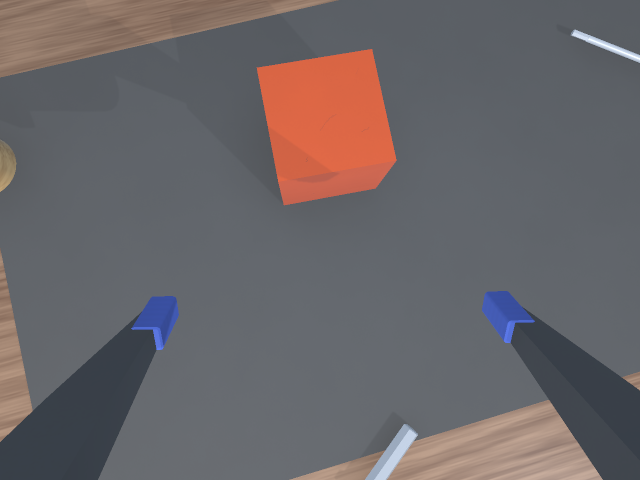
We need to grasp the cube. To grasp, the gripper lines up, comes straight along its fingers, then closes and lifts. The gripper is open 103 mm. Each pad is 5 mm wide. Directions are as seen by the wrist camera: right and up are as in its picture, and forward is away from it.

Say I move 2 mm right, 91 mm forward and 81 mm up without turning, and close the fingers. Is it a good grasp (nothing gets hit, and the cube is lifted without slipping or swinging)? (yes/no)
yes
